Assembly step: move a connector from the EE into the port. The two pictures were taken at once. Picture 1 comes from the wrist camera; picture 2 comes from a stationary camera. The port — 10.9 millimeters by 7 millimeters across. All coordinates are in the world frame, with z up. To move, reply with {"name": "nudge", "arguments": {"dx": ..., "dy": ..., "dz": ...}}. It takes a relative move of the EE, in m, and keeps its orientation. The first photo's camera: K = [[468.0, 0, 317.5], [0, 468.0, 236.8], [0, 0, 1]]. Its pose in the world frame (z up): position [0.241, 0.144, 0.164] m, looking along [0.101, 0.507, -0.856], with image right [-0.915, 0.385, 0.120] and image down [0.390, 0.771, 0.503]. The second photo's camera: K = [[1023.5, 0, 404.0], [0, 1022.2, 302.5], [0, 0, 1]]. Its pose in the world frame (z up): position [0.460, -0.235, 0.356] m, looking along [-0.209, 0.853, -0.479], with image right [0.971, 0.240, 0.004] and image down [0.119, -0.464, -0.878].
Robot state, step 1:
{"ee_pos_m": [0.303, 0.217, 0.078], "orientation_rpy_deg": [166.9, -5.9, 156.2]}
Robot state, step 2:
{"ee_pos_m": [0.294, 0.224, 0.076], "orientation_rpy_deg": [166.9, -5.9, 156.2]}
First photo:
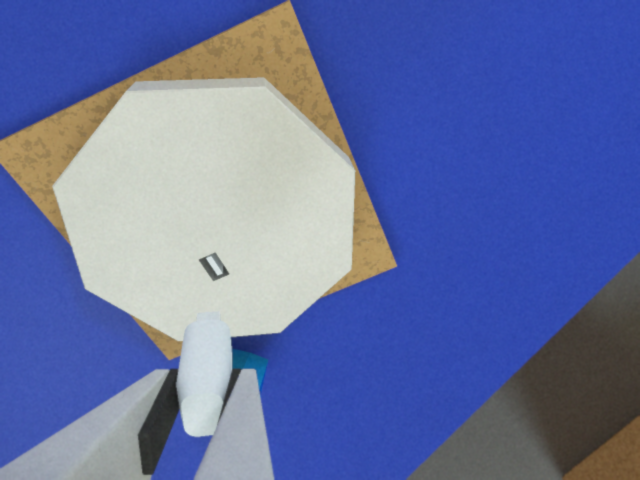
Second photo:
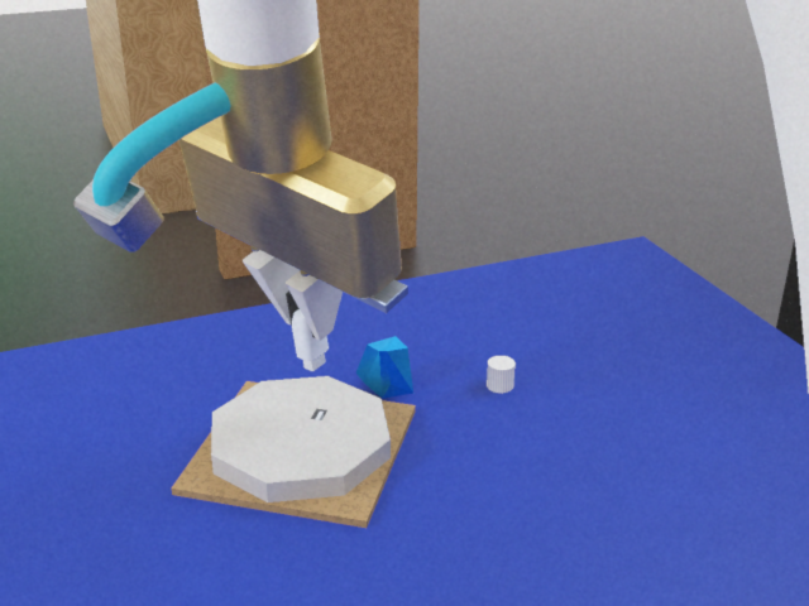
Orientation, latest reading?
[166.9, -5.9, 156.2]

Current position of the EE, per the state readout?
[0.294, 0.224, 0.076]

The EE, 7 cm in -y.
{"name": "nudge", "arguments": {"dx": 0.000, "dy": -0.070, "dz": 0.000}}

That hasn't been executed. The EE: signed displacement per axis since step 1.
[-0.009, 0.007, -0.002]
